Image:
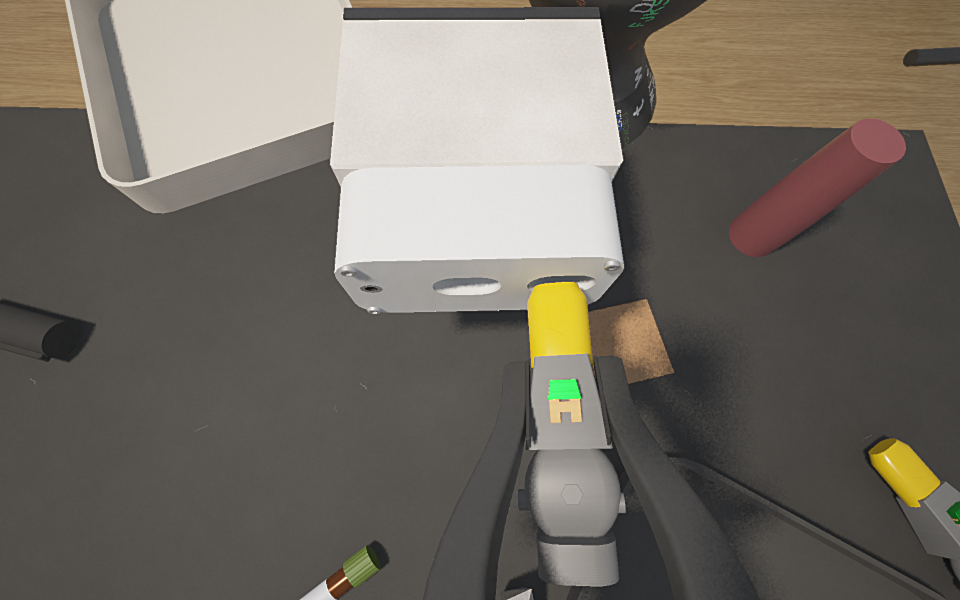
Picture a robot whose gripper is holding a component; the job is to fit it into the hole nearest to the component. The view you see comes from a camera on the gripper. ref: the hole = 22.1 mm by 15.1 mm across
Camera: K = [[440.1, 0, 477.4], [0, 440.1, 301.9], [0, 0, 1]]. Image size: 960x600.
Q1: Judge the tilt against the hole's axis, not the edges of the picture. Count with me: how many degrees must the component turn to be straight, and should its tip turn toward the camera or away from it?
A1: 5 degrees, away from the camera.
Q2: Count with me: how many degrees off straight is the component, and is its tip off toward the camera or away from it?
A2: 5 degrees, toward the camera.
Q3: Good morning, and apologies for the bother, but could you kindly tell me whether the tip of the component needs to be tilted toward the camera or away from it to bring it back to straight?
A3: Away
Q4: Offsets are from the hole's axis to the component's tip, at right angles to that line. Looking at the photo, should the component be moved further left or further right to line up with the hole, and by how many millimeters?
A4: Further right, 2.0 mm
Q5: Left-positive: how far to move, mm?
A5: -2.0 mm
